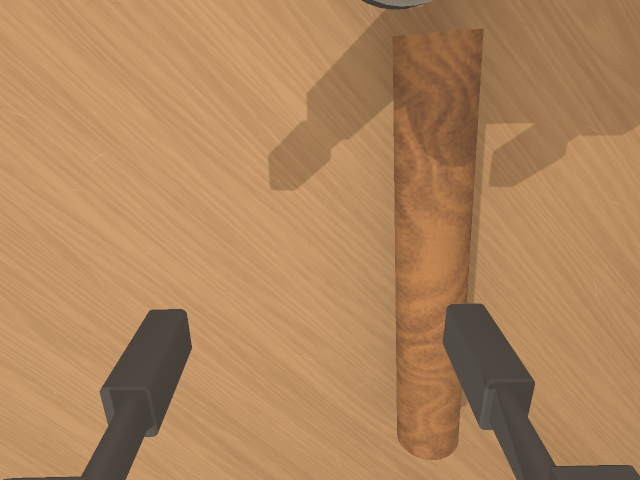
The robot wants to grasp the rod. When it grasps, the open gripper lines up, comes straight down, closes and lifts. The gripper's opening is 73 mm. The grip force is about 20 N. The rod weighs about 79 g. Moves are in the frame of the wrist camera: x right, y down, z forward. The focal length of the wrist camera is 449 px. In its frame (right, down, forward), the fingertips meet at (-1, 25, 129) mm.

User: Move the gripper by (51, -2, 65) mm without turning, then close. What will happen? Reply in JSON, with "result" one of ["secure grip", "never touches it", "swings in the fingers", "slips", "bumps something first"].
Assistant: {"result": "secure grip"}

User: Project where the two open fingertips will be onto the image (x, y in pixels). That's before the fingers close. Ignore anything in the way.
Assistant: (350, 294) and (519, 291)
